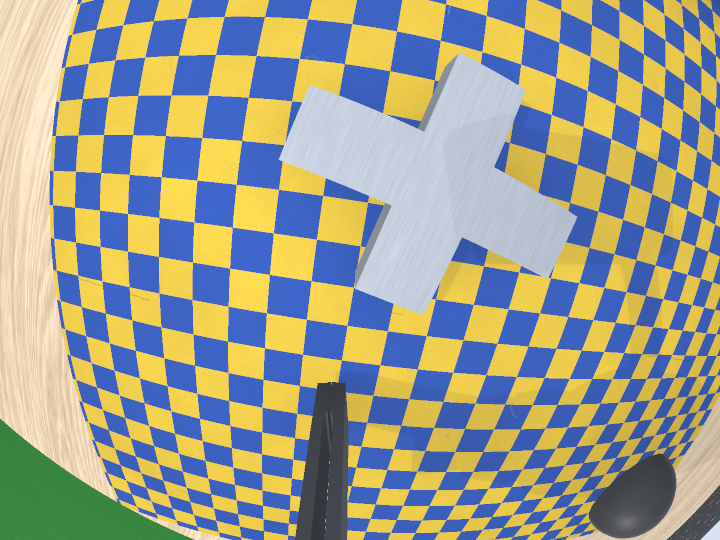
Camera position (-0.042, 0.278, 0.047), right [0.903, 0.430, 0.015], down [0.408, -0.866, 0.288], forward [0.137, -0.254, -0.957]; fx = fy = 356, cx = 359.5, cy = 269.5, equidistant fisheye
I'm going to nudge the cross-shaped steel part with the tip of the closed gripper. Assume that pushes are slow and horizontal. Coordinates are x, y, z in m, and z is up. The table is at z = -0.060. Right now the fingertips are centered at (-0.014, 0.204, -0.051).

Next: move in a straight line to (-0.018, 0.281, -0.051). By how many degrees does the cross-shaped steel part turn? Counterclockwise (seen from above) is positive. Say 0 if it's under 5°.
0
